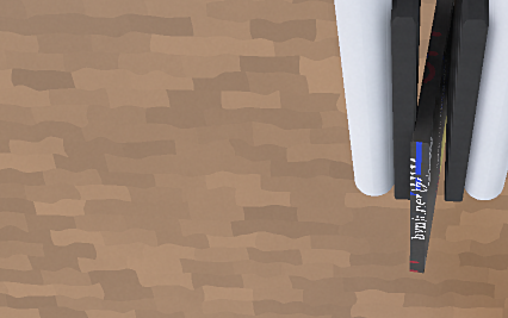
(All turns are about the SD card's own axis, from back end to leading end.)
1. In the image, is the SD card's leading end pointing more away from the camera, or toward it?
away
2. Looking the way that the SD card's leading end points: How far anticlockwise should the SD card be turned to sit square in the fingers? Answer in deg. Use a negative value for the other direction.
6
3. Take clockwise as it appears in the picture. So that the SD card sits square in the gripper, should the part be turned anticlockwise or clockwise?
anticlockwise
